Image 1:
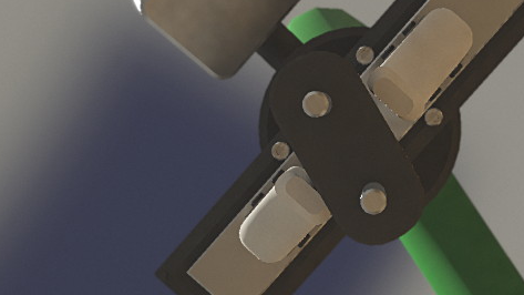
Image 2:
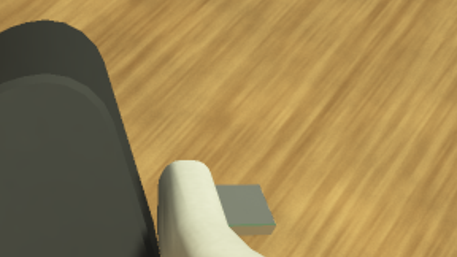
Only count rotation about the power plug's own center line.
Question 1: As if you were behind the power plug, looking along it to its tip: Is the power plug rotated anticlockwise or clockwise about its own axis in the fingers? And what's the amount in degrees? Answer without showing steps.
anticlockwise, 17 degrees
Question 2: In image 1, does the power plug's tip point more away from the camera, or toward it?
toward
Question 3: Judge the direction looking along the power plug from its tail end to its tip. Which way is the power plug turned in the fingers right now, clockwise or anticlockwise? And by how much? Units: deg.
anticlockwise, 17 degrees
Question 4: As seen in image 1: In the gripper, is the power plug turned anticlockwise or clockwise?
clockwise
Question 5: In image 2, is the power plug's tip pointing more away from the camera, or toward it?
away
